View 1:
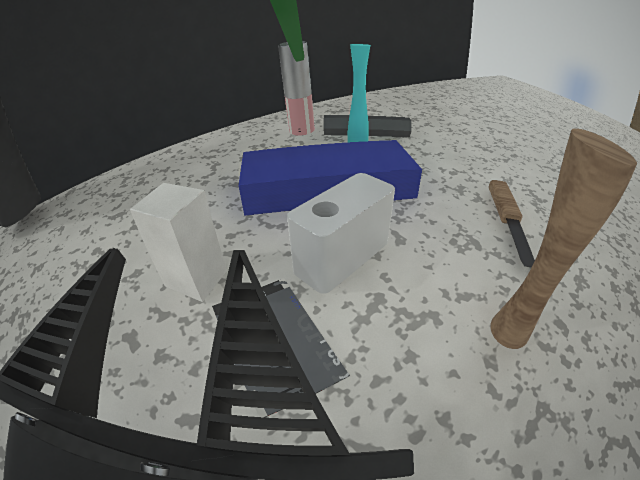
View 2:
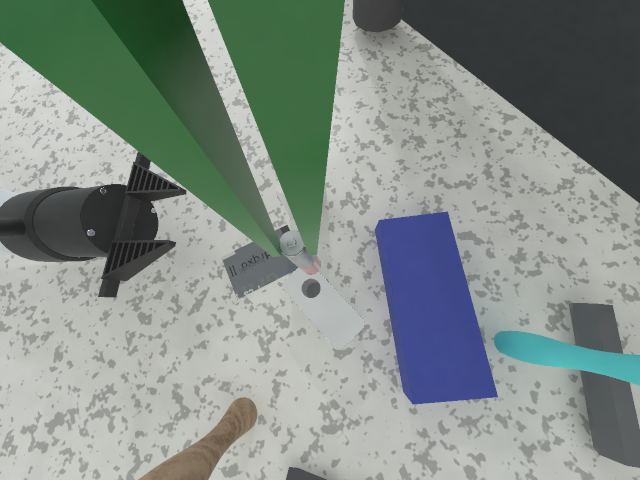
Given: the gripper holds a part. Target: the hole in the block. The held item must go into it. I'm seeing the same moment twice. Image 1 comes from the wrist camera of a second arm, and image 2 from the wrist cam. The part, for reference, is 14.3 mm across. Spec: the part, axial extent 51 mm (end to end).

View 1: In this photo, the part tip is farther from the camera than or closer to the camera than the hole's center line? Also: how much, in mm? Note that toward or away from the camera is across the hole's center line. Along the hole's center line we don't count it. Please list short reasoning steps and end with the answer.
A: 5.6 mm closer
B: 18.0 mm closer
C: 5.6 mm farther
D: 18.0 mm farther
Tip at [302, 130], hole at [325, 209]
Gap along the axis ≈ 50.7 mm
Pushed straight in, it lands at [306, 204]
Its miss has a component of 5.0 px farther from the camera
Scale that way ≈ 0.89 px/mm
Offset = 5.0 / 0.89 = 5.6 mm
Answer: C
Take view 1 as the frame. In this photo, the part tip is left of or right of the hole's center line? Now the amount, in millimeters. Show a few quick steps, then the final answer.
Tip at [302, 130], hole at [325, 209]
Gap along the axis ≈ 50.7 mm
Pushed straight in, it lands at [306, 204]
Its miss has a component of 19.2 px left
Scale that way ≈ 1.58 px/mm
Offset = 19.2 / 1.58 = 12.2 mm
Answer: left, 12.2 mm
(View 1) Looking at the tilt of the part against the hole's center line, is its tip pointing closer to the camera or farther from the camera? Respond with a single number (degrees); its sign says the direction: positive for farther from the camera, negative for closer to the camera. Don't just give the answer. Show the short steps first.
If it were straight, the part would be seen about 70° from end-on
It's seen about 65° from end-on
Its back end leans 70 - 65 = 5° closer to the camera, so its tip points farther from the camera
Answer: +5
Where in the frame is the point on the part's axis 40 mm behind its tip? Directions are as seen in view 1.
[294, 61]
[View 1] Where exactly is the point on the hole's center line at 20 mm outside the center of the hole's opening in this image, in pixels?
[325, 181]
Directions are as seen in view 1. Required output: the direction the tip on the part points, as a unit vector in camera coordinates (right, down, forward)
[0.07, 0.71, 0.70]
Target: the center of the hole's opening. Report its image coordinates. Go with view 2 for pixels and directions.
[311, 288]
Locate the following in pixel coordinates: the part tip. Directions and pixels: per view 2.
[311, 264]
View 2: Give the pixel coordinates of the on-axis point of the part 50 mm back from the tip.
[291, 243]
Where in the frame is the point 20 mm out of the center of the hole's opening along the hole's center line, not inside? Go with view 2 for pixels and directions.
[308, 286]
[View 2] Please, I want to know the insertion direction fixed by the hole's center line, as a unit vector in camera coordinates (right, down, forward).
[0.08, 0.27, 0.96]
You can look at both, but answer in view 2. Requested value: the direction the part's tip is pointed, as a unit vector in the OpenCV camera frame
[0.17, 0.32, 0.93]
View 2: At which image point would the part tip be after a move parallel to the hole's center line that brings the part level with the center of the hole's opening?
[317, 274]
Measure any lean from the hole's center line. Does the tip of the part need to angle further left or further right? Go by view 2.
Further left
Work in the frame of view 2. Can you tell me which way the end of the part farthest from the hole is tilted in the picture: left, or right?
Left
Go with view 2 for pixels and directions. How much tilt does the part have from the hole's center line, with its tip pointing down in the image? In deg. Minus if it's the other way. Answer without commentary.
+3
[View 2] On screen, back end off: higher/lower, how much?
Higher, 3°
